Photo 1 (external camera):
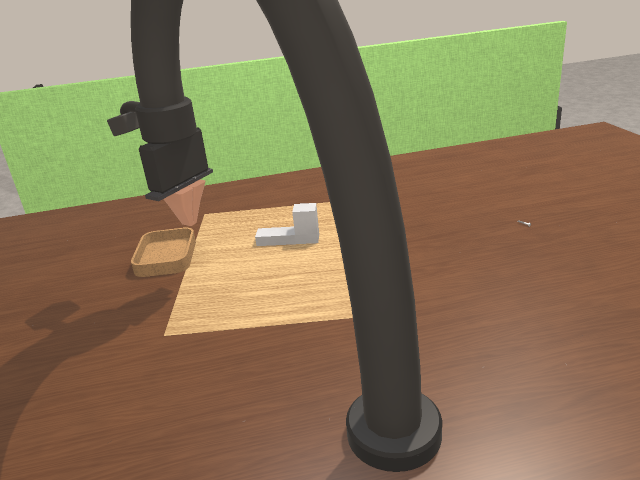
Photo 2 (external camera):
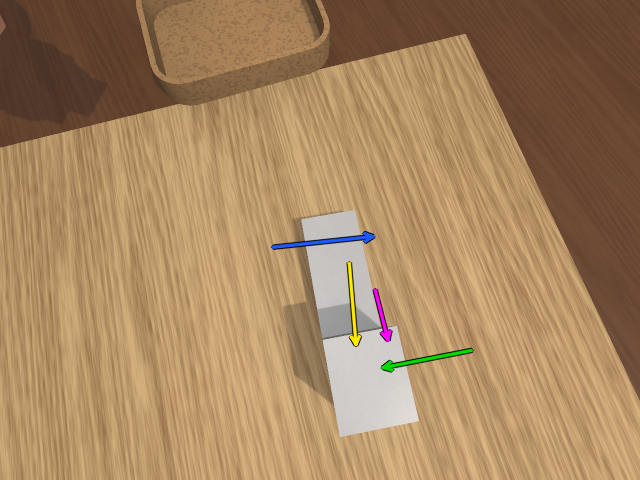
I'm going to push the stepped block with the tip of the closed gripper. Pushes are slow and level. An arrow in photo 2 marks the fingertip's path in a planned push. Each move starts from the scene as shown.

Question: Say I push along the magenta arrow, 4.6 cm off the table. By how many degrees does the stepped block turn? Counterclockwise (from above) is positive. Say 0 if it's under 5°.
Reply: -19

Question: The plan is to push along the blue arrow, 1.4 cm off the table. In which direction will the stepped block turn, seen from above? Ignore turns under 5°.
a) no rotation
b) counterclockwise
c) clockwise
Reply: c
